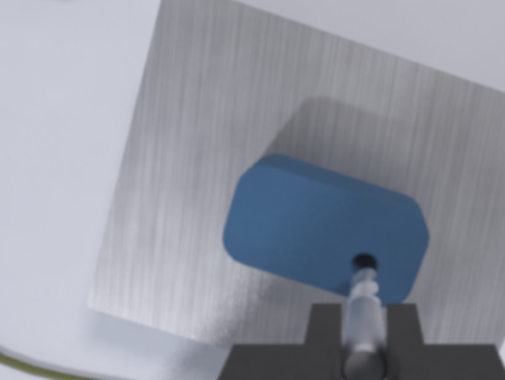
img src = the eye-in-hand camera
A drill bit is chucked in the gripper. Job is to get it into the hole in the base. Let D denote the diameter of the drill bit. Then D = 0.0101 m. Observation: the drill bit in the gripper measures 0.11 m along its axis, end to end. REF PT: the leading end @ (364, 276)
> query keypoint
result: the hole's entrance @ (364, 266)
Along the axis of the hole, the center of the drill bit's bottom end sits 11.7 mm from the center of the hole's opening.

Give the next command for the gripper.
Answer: Tilt the drill bit's rear end 11.1 deg away from the camera, pivoting on its leading end. Then slide it straight in.
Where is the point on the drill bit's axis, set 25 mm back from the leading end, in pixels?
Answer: (364, 288)
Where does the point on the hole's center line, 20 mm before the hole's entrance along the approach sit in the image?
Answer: (363, 284)
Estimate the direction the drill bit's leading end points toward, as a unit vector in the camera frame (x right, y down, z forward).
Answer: [0.00, -0.02, 1.00]
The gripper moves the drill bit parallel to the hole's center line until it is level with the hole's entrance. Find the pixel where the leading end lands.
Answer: (364, 266)
